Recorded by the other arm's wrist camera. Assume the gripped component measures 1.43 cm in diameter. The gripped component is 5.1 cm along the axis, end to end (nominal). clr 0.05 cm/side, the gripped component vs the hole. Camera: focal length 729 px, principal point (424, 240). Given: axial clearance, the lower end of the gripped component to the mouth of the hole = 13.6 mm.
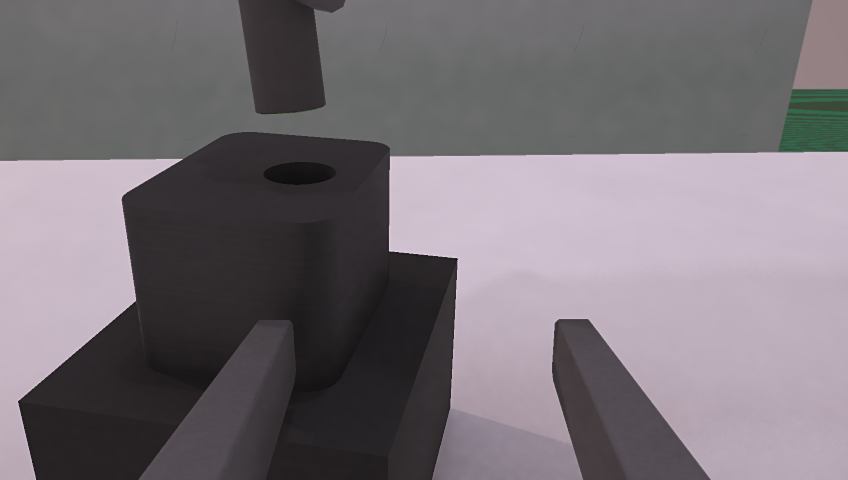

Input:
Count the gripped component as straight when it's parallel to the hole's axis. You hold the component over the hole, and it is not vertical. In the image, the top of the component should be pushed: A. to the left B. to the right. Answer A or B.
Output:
B

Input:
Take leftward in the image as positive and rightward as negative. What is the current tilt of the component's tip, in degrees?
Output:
-5°

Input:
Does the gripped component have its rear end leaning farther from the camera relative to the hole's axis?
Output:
yes

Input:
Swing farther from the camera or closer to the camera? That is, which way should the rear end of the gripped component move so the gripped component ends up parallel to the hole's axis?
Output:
closer

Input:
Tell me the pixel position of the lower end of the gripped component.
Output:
(291, 109)

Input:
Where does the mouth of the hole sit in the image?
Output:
(300, 172)

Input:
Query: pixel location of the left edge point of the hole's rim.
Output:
(263, 173)

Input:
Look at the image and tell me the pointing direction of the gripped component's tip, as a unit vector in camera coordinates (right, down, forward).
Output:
[0.09, 0.95, 0.30]

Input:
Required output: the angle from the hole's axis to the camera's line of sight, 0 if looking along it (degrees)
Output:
72 degrees

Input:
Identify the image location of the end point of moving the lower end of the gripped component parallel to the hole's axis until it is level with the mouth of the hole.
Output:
(294, 172)
